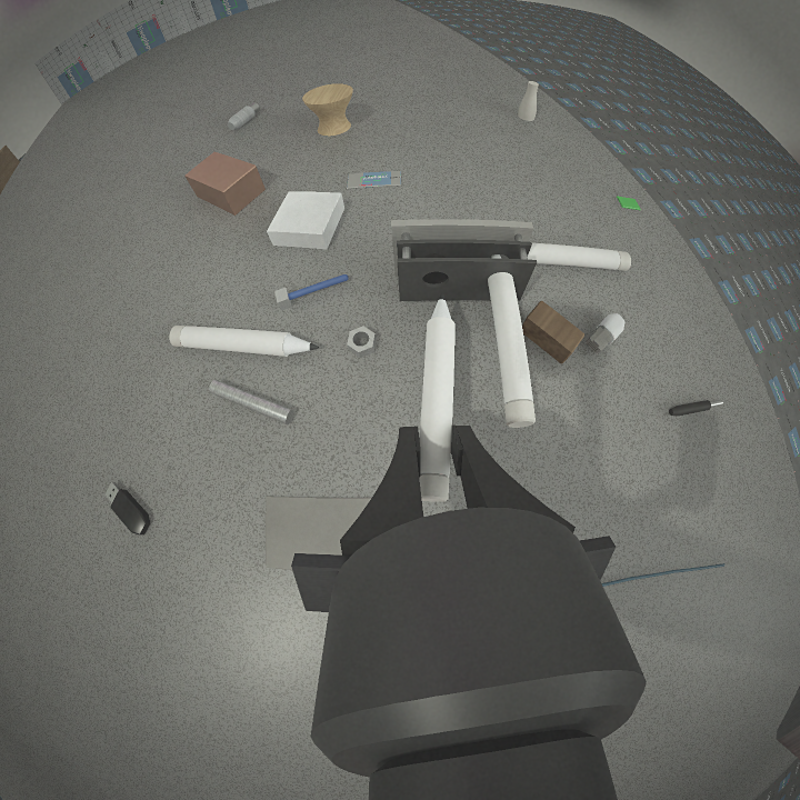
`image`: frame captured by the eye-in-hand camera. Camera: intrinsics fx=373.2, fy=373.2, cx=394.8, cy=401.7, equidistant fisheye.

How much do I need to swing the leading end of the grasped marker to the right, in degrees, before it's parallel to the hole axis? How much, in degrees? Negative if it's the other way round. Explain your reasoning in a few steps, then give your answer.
Leading end at [442, 294]
50 mm back along its center line: [438, 372]
If it were straight, that would be at [448, 375]
The difference has a component of 9.1 px to the left
At about 1.94 px/mm, that's 9.1 / 1.94 = 4.7 mm
Its back end leans asin(4.7 / 50) = 5° that way, so its leading end points to the right
So: -5
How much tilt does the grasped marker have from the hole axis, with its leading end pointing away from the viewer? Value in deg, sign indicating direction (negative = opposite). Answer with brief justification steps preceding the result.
Leading end at [442, 294]
50 mm back along its center line: [438, 372]
If it were straight, that would be at [448, 375]
The difference has a component of 2.4 px toward the viewer
At about 0.71 px/mm, that's 2.4 / 0.71 = 3.4 mm
Its back end leans asin(3.4 / 50) = 4° that way, so its leading end points away from the viewer
So: +4
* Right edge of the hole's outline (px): [448, 278]
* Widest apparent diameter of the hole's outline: 27 px
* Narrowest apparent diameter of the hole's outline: 15 px
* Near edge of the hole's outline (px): [434, 271]
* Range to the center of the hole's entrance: 22.5 cm
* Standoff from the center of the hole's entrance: 11.8 mm
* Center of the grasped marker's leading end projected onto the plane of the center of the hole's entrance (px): [440, 278]
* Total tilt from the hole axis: 7°
